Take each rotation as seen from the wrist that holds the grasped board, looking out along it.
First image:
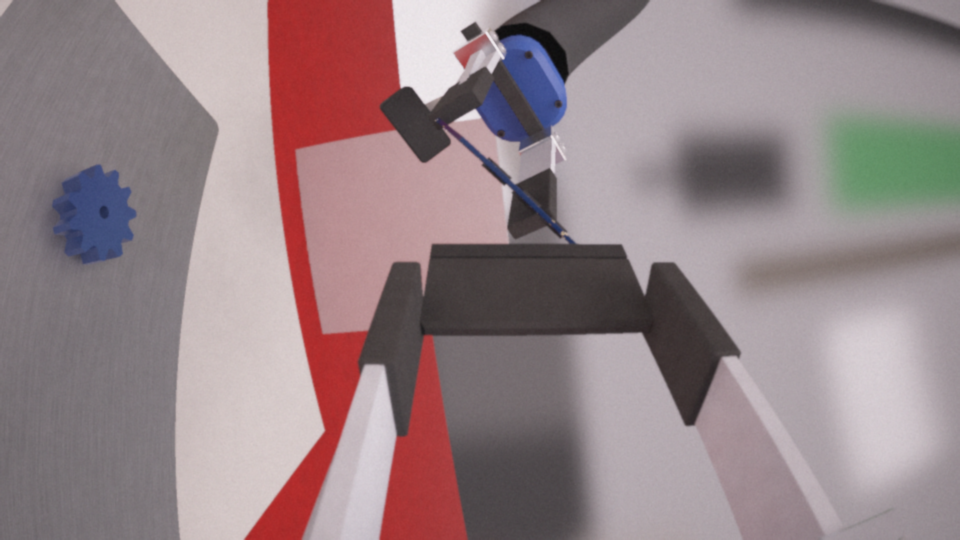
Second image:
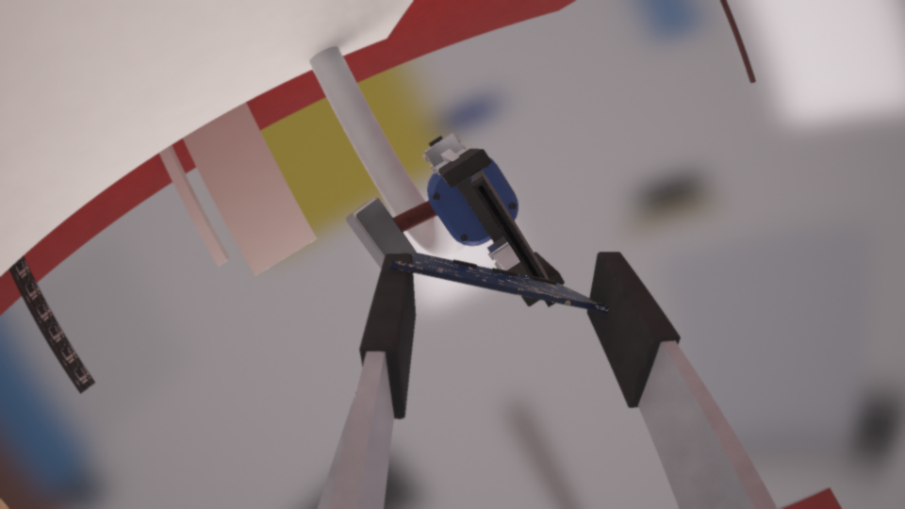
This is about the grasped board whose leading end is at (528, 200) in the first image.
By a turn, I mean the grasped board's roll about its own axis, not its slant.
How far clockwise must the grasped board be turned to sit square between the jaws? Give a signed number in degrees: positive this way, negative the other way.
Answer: -13
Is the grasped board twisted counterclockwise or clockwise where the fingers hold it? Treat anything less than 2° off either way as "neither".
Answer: clockwise
